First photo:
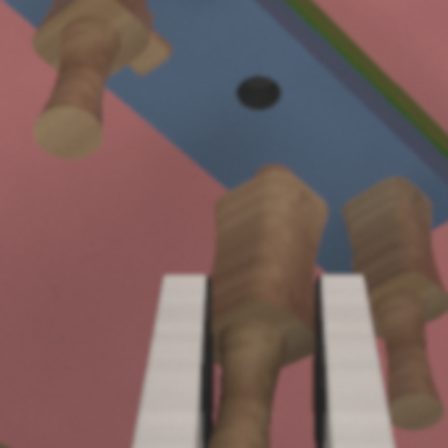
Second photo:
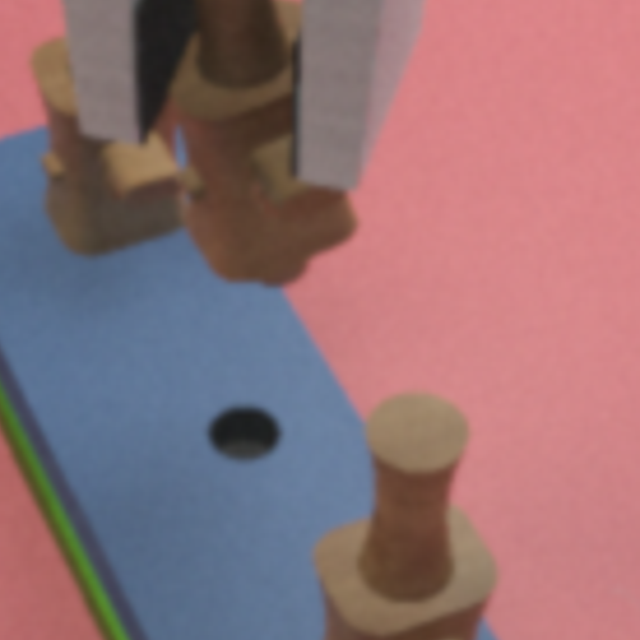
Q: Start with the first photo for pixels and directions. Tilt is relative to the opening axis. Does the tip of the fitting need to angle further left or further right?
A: Further left
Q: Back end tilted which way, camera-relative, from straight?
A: Away from the camera.
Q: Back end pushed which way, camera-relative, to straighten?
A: Toward the camera.
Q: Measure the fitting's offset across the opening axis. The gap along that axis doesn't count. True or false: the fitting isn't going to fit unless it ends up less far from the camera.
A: False
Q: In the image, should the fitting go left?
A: Yes
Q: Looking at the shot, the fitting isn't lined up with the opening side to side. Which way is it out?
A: Right
